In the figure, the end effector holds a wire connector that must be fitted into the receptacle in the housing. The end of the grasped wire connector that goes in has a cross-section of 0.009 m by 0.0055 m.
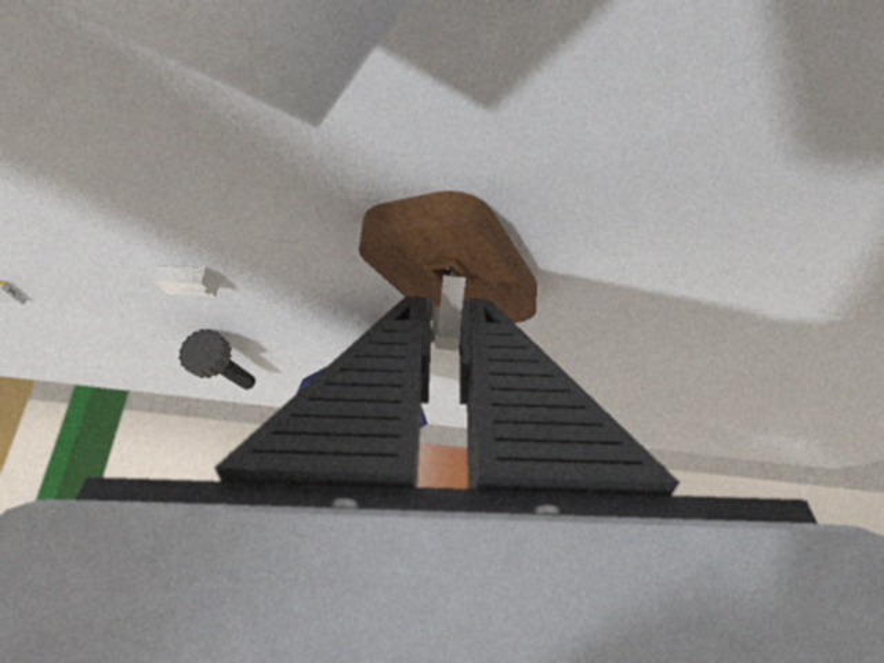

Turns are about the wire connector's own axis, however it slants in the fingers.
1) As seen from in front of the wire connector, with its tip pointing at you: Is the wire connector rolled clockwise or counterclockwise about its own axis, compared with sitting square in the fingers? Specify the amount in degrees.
0 degrees
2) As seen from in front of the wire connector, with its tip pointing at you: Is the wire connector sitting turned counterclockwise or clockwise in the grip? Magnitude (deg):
0 degrees
